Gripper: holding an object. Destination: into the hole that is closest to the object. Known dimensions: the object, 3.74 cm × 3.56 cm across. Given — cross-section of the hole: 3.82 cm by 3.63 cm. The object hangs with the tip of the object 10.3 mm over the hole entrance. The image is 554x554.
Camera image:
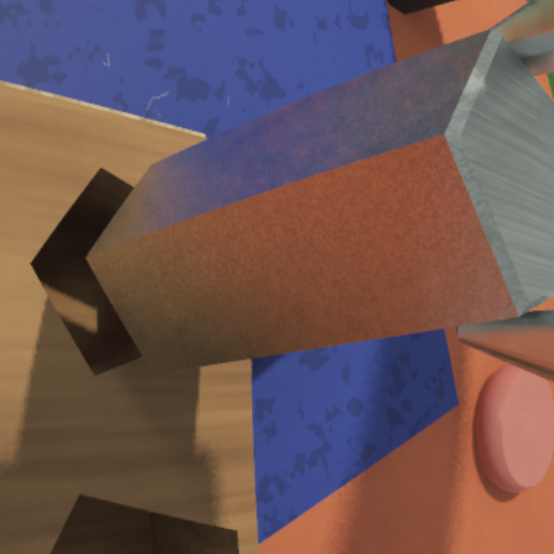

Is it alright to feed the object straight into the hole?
Not yet. Tilt the object's tail end 4.9° toward the bottom of the picture, pivoting on its tip. Move the object 1.2 mm toward the top of the picture and 4.2 mm toward the viewer. Then slide it straight in.
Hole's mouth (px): x=123, y=272
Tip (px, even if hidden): x=173, y=271
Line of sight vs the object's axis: 39.1°
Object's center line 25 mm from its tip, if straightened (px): x=266, y=257
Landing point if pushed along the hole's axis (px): x=141, y=276
